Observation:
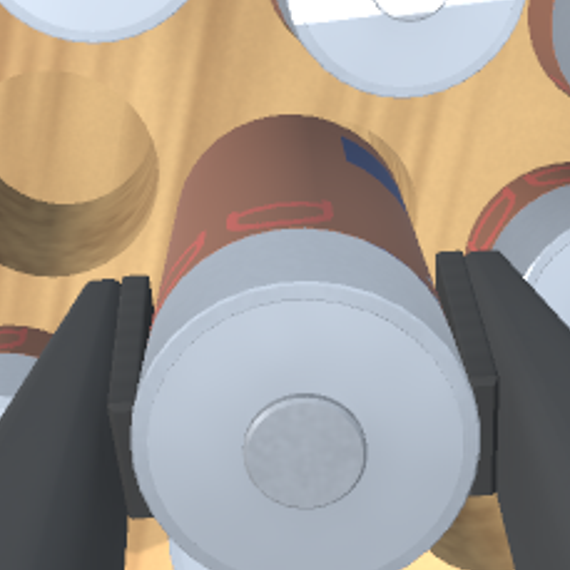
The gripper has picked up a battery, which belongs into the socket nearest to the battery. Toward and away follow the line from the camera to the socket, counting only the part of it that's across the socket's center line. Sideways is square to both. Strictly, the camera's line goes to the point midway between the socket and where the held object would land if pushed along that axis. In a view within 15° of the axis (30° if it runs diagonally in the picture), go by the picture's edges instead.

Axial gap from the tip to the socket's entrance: 13.5 mm
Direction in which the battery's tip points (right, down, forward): [0.03, -0.26, 0.97]
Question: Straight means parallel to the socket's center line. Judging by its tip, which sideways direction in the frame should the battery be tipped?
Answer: Left
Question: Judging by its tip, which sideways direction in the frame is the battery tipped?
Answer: Right
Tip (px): (290, 223)
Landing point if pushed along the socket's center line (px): (276, 189)
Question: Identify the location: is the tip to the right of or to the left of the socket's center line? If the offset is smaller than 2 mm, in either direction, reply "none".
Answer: Left
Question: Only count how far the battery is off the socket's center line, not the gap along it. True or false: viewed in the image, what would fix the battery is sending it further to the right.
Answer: True
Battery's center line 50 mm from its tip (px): (304, 447)
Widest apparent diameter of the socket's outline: 209 px
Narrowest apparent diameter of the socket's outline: 196 px
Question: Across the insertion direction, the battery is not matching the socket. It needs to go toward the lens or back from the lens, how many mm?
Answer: Back from the lens, 5.7 mm.
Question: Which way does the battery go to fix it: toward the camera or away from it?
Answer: Away from the camera, 5.7 mm.
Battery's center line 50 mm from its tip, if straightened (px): (377, 437)
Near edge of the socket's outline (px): (273, 126)
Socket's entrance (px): (314, 219)
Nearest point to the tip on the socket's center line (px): (331, 255)
